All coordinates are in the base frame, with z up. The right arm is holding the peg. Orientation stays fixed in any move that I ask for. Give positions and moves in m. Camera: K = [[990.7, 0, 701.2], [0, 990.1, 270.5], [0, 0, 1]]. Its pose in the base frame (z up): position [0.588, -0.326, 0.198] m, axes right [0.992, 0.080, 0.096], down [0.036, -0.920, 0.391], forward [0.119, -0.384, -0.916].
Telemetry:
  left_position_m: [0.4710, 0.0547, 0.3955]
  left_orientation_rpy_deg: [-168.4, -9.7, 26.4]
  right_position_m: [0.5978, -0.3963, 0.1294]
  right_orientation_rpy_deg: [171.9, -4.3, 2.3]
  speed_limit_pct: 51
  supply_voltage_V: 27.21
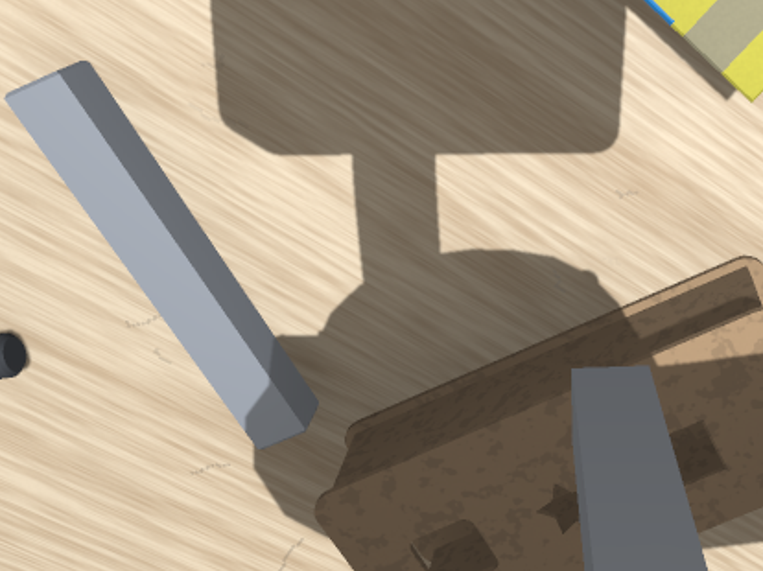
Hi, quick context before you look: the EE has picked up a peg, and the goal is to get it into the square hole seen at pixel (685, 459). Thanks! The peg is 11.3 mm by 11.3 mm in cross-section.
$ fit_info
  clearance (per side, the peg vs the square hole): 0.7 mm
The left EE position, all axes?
[0.4710, 0.0547, 0.3955]
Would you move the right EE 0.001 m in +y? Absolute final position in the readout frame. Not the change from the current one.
[0.5978, -0.3953, 0.1294]
